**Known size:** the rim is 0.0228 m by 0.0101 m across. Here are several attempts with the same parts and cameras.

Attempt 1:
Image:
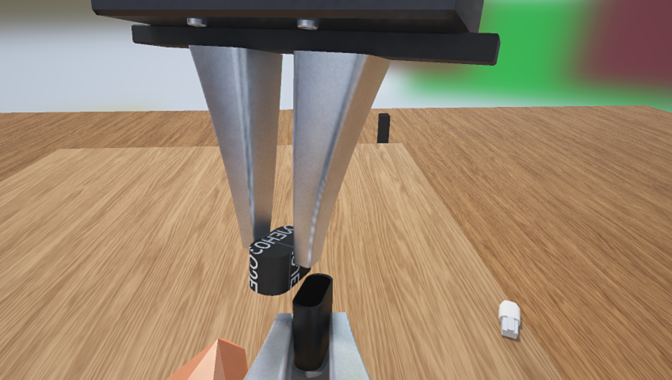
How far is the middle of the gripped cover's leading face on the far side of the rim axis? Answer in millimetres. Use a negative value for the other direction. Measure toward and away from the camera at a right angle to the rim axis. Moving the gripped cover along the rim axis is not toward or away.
9

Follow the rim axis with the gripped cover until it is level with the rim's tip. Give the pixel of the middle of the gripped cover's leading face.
[282, 277]

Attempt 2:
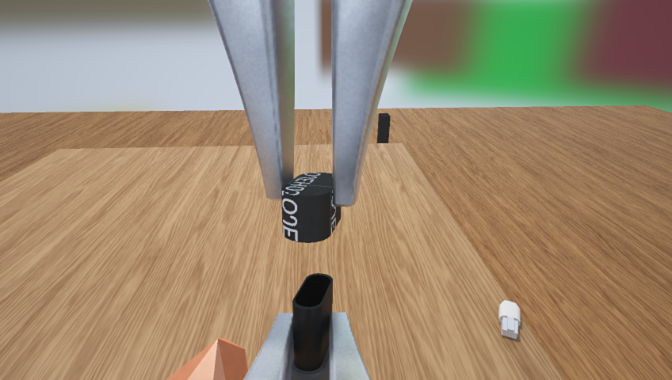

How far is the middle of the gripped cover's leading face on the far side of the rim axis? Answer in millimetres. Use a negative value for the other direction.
0

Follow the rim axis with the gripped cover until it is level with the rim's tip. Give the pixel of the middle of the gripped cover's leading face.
[313, 289]

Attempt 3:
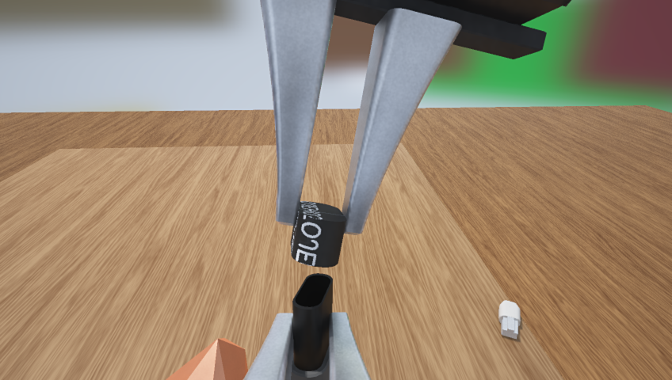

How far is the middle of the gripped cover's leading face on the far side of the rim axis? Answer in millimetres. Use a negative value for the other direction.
0

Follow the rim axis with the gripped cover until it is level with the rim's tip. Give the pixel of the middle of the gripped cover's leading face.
[313, 290]

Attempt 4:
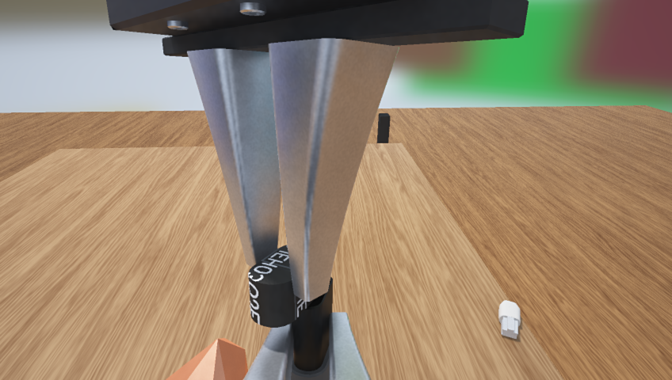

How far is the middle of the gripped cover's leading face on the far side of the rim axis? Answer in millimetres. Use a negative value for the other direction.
-7

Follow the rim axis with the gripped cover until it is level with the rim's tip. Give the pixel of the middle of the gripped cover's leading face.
[287, 302]

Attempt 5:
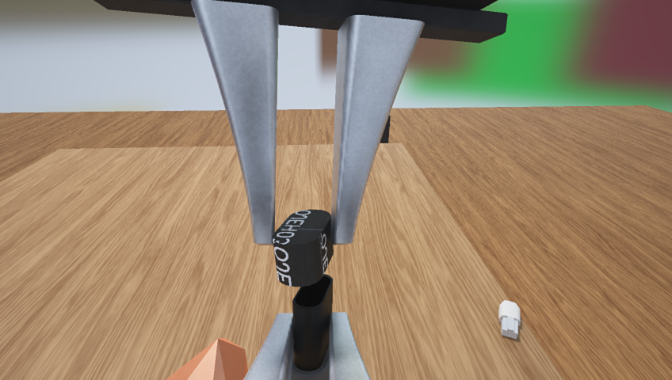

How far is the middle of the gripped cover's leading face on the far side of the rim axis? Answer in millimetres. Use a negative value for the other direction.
1

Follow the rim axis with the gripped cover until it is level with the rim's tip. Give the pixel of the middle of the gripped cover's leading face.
[307, 288]
